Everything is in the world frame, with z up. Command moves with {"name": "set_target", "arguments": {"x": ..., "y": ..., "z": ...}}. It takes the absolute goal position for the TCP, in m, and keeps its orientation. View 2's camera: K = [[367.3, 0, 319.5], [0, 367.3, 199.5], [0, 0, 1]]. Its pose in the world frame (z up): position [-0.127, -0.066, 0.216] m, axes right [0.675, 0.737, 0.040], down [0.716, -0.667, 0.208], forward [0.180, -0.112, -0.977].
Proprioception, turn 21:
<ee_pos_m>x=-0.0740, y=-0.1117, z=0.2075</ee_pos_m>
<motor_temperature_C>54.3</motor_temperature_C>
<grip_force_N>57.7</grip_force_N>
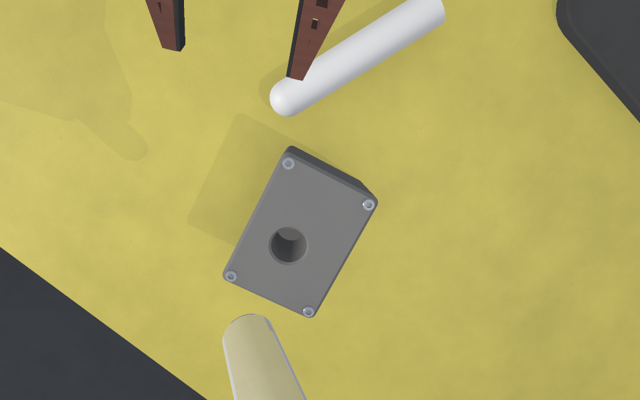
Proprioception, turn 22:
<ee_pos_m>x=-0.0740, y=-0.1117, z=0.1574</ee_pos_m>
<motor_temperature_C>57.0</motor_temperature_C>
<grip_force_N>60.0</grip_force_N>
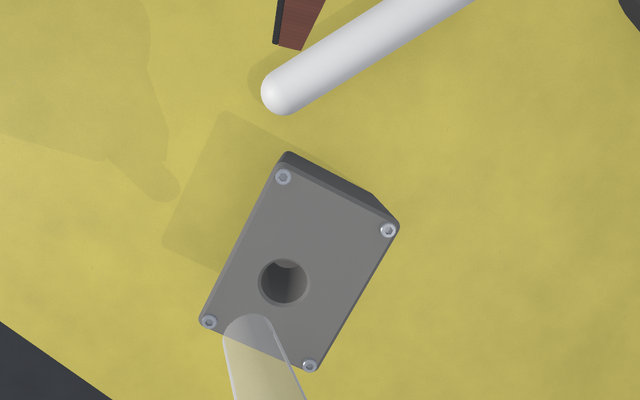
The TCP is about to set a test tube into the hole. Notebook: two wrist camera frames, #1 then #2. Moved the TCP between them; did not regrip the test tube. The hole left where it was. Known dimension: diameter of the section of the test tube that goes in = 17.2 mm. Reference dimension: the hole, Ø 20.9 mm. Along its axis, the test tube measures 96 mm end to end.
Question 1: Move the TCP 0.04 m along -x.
{"name": "set_target", "arguments": {"x": -0.1140, "y": -0.1117, "z": 0.1574}}
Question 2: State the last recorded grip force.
60.0 N
